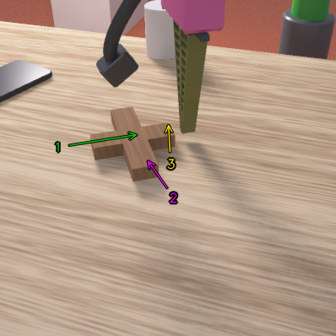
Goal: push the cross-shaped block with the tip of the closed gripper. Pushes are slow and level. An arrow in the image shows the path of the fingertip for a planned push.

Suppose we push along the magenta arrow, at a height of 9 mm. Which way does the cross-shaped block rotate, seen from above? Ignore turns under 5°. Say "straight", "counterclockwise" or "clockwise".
straight
